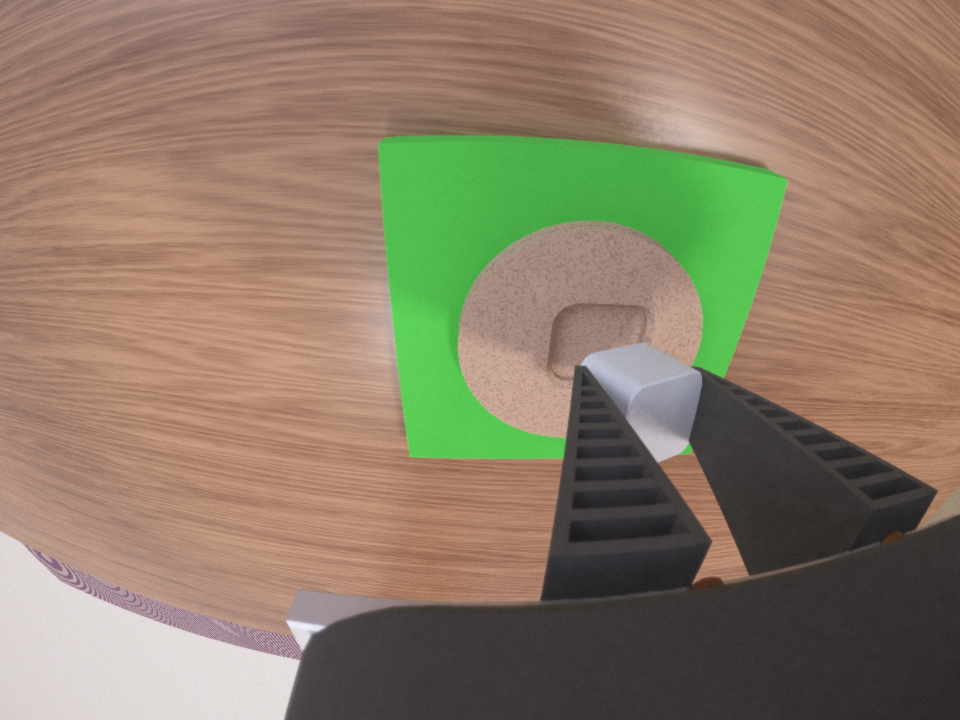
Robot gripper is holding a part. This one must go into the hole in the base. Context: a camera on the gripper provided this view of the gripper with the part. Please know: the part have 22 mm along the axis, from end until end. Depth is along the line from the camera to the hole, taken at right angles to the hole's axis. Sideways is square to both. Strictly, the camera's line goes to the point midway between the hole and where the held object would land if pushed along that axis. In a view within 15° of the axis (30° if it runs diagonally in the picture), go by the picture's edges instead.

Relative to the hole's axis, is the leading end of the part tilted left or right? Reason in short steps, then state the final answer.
Leading end at (613, 388)
20 mm back along its center line: (659, 421)
If it were straight, that would be at (630, 440)
The difference has a component of 33.8 px right
At about 3.91 px/mm, that's 33.8 / 3.91 = 8.6 mm
Its rear end leans asin(8.6 / 20) = 25° that way, so its leading end points left
Answer: Left
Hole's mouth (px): (600, 349)
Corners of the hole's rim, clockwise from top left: (560, 308), (652, 311), (633, 384), (550, 384)
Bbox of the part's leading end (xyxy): [574, 341, 650, 435]
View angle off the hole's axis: 38°
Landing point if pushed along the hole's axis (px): (601, 352)
